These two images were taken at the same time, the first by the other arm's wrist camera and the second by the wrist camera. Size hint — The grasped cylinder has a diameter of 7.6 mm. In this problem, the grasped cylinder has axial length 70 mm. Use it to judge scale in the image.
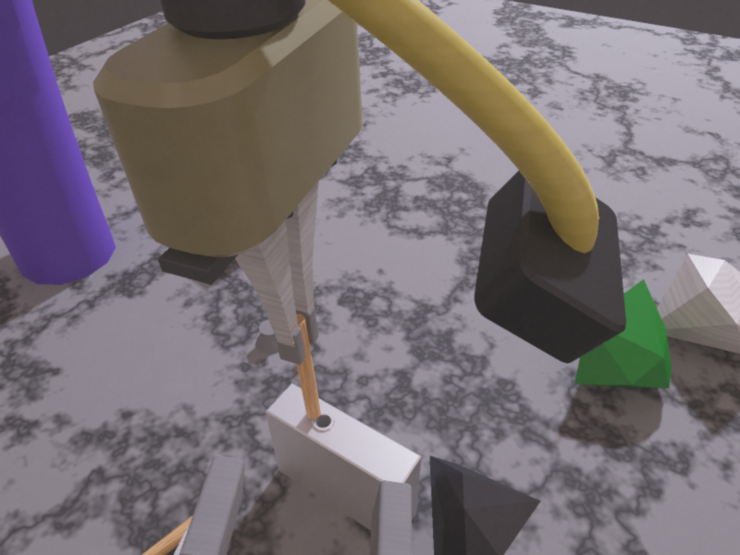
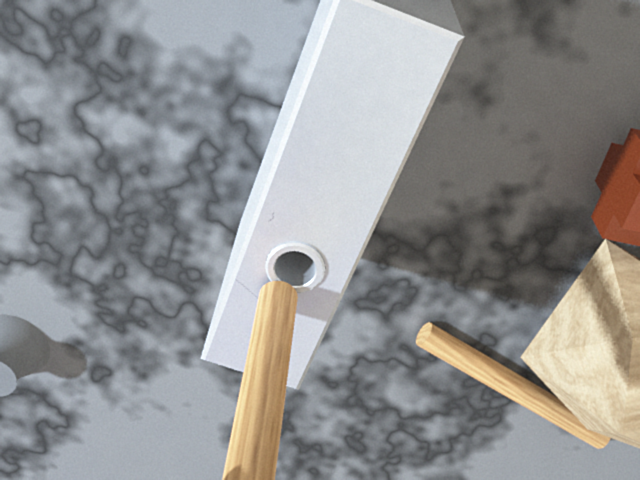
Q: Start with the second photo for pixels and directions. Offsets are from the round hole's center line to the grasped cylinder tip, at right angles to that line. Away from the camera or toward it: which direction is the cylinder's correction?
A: Toward the camera.
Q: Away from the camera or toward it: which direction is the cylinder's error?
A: Away from the camera.
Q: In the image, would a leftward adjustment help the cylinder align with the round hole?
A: No
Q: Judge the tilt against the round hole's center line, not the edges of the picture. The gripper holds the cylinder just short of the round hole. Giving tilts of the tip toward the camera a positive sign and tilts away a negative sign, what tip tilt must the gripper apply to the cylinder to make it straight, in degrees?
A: -1.8°
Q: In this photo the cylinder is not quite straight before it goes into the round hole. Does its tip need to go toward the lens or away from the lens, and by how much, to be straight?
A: Away from the lens, 1.8°
